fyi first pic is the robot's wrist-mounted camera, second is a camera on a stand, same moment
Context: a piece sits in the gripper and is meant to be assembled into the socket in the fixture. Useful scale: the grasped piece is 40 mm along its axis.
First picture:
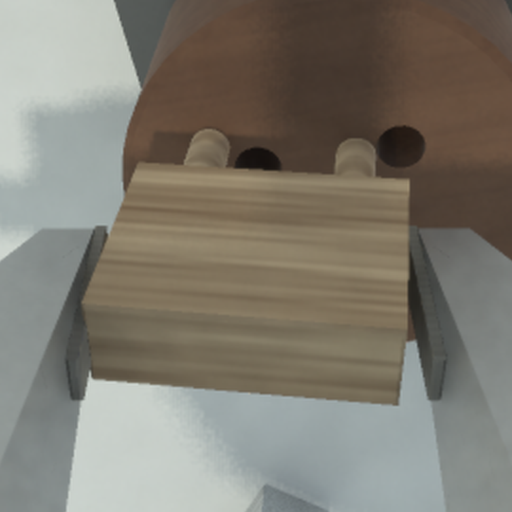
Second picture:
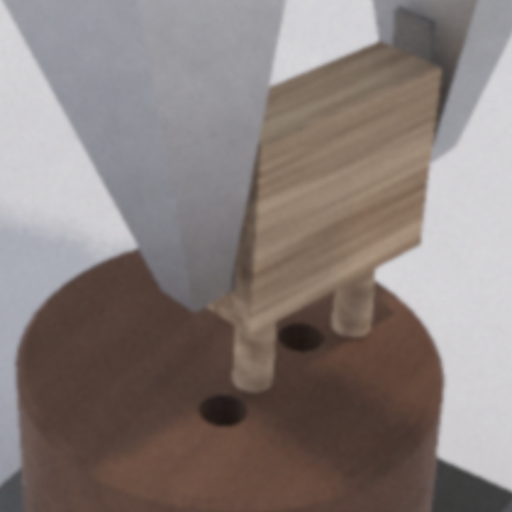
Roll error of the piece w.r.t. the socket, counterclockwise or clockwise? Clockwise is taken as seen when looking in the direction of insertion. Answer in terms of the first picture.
Clockwise
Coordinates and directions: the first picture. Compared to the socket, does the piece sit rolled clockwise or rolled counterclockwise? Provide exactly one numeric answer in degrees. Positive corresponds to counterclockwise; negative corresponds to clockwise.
-12
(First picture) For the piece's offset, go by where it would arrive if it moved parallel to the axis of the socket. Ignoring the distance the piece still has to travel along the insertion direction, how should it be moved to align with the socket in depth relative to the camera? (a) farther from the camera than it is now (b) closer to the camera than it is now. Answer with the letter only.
a
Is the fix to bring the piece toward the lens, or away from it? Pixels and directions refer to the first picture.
Away from the lens, 1 mm.
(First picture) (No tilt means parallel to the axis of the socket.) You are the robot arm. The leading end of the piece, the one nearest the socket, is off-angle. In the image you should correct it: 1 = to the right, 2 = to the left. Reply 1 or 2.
2
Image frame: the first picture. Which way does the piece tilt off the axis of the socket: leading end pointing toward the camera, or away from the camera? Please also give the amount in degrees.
1° toward
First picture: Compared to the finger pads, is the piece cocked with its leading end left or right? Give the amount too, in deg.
7° right
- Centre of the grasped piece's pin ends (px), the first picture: (283, 148)
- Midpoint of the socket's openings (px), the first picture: (328, 157)
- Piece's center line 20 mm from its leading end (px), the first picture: (265, 238)
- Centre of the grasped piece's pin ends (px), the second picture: (302, 355)
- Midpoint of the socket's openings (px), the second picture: (262, 373)
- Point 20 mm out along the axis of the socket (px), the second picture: (267, 249)
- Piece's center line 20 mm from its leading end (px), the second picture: (312, 229)
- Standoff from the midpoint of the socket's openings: 1 mm
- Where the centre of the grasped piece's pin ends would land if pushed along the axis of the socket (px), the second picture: (302, 359)
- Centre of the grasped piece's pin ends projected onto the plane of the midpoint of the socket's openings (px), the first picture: (283, 145)
